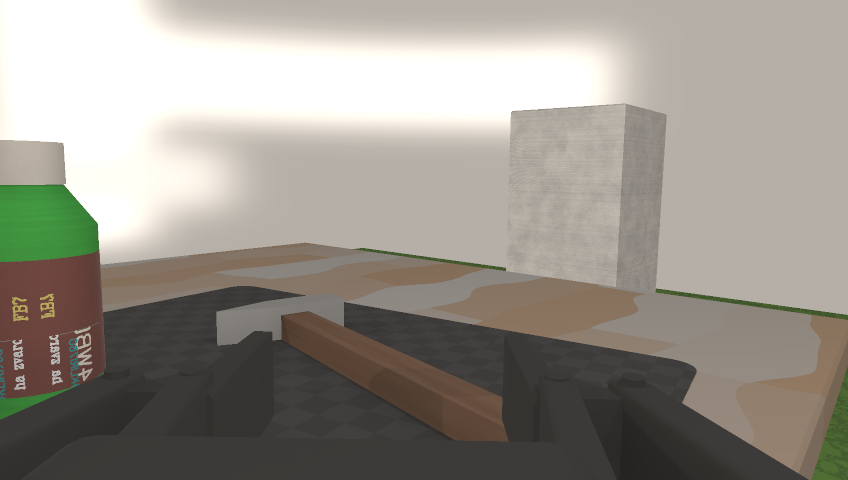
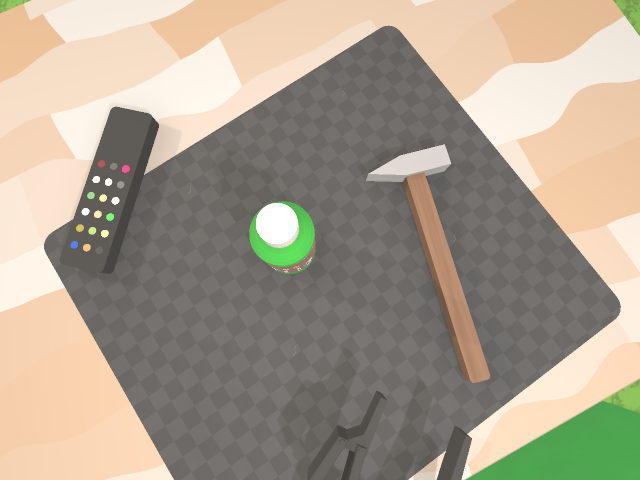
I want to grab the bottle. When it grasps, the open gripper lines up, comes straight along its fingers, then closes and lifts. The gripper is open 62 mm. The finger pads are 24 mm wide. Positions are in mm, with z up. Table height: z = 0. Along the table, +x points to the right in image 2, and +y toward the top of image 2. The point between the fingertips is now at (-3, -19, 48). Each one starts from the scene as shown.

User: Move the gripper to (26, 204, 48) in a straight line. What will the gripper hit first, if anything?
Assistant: Nothing

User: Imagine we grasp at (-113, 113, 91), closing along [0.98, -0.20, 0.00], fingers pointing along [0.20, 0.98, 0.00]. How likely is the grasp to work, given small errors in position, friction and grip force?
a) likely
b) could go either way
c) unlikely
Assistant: a

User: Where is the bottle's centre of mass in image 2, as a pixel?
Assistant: (285, 239)
